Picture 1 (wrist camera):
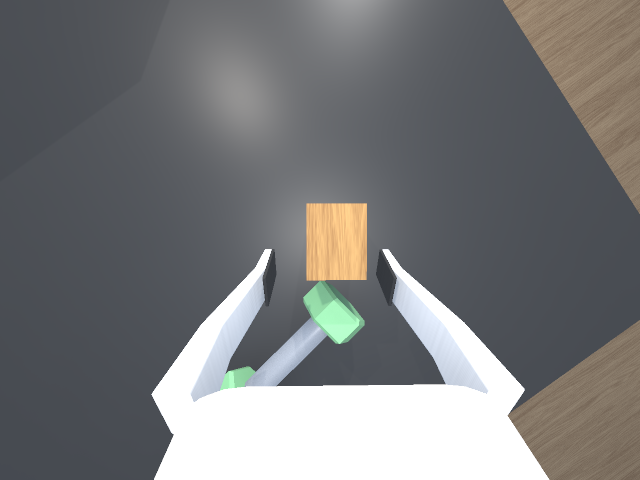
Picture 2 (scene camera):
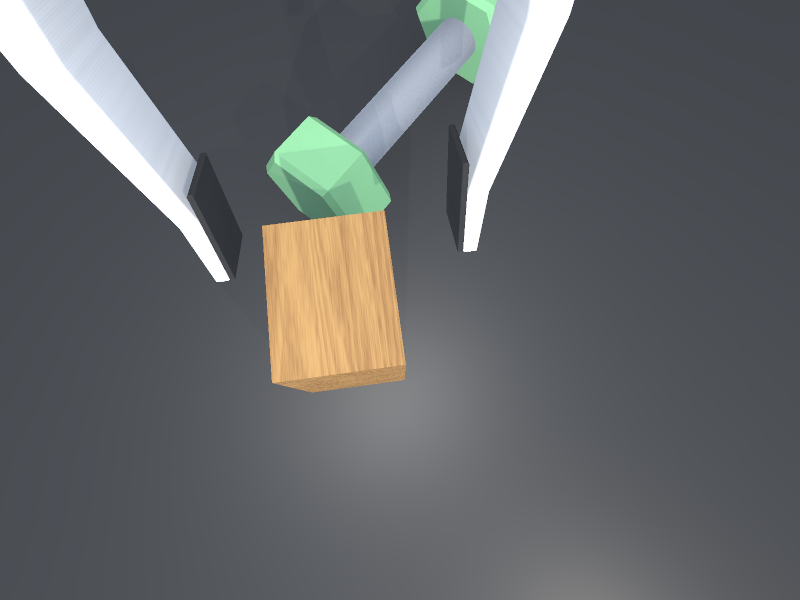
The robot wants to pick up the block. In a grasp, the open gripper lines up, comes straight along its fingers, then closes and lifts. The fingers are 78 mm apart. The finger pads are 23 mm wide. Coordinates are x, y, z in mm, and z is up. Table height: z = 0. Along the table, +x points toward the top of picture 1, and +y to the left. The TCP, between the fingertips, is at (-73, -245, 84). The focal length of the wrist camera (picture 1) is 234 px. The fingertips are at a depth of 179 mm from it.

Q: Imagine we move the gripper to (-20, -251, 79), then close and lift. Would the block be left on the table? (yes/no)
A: yes

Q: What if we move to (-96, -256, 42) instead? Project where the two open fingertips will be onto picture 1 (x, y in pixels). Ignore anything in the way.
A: (294, 280) and (376, 280)

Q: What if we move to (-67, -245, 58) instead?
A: (280, 251) and (369, 251)

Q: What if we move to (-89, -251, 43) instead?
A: (289, 273) and (371, 273)

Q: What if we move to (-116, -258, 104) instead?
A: (290, 328) and (403, 328)

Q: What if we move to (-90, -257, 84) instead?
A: (291, 283) and (392, 283)

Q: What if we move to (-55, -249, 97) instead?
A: (278, 238) and (388, 239)

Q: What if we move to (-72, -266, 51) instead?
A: (304, 255) and (390, 255)

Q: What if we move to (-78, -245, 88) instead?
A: (274, 269) and (378, 269)
